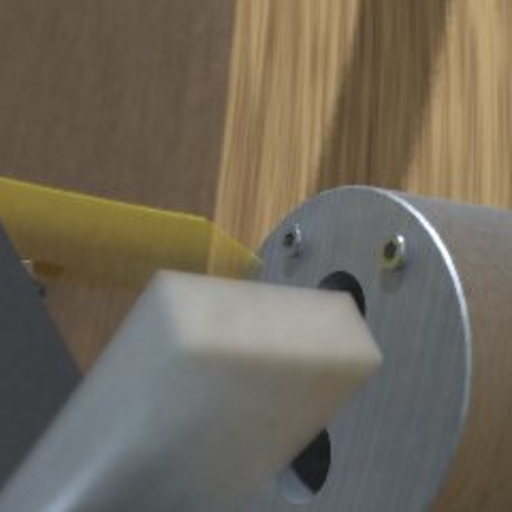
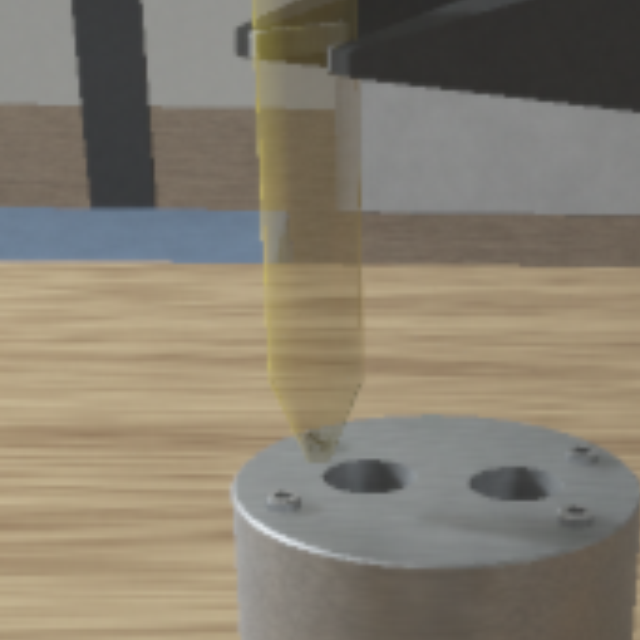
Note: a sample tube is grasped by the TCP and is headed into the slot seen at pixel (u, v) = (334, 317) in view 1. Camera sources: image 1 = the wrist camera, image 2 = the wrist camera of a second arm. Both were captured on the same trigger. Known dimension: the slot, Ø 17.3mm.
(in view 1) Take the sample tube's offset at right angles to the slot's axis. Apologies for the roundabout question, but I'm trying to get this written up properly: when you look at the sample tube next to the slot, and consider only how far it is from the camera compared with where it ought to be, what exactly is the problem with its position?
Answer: It's too far from the camera

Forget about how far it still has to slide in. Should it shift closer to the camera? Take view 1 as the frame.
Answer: Yes
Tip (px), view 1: (257, 269)
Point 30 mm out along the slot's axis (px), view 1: (194, 302)
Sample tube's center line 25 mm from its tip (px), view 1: (143, 252)
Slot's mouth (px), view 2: (369, 476)
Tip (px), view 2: (318, 459)
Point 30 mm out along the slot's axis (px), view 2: (367, 314)
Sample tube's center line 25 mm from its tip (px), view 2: (314, 317)
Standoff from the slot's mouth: 9 mm
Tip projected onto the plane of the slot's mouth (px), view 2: (320, 506)
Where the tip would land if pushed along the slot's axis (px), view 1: (293, 273)

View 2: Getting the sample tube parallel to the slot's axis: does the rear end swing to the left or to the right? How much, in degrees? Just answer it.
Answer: 0 degrees
